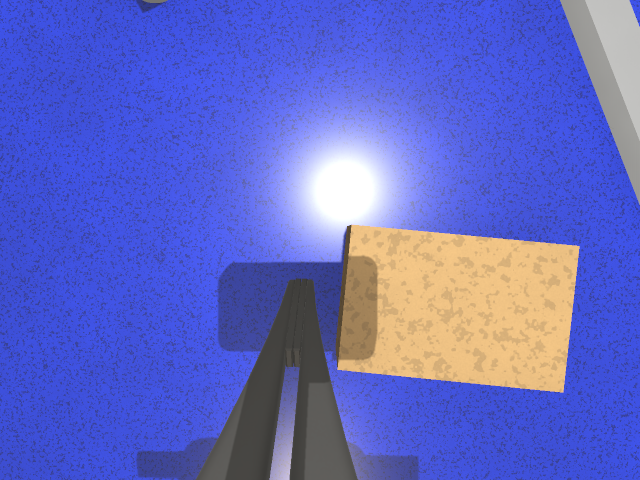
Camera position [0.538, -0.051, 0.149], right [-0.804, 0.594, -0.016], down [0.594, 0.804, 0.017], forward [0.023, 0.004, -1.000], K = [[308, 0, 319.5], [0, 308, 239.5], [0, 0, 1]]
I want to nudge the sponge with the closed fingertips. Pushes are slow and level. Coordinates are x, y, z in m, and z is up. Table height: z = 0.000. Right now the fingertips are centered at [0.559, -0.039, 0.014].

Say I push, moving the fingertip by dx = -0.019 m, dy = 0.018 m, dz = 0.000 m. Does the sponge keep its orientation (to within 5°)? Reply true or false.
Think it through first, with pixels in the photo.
The push goes from [301, 285] to [361, 293].
In the photo, it goes mostly right.
The center of mass is at [445, 301].
The push's line passes through the center of mass.
Pushing right, through the center of mass, slides it with almost no turn.
Answer: true

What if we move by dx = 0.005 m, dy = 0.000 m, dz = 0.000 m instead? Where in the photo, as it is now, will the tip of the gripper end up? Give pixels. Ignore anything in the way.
[293, 292]

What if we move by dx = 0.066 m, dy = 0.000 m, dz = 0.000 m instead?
[182, 373]
